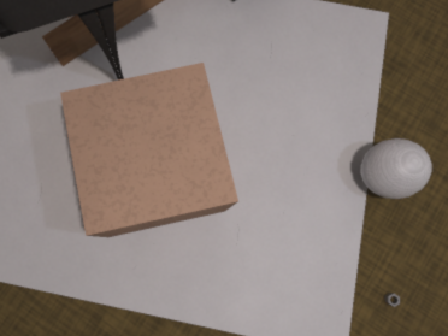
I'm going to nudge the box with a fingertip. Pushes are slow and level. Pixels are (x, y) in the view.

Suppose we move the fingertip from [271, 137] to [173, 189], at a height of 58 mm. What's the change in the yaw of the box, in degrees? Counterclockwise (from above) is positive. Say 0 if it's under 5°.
-24
